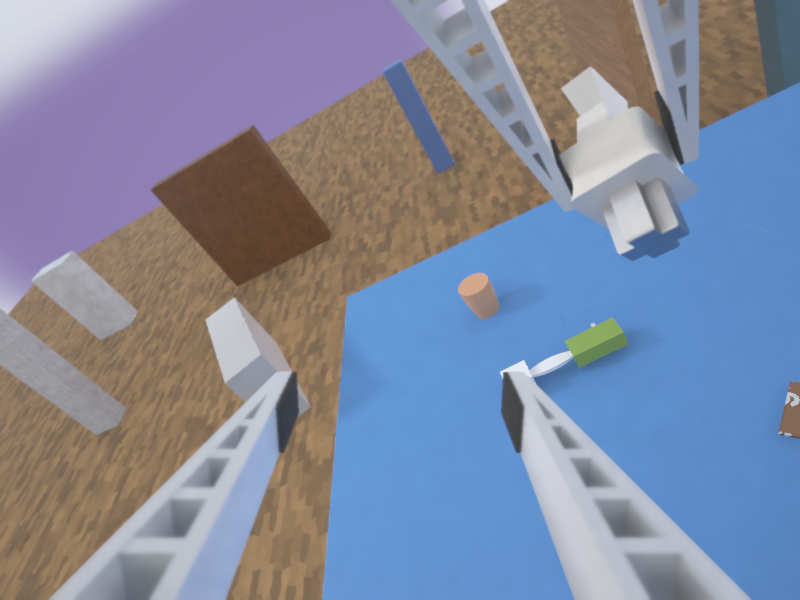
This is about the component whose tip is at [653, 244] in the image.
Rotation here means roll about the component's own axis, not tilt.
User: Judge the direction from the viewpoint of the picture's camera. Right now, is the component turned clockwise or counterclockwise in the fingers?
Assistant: counterclockwise
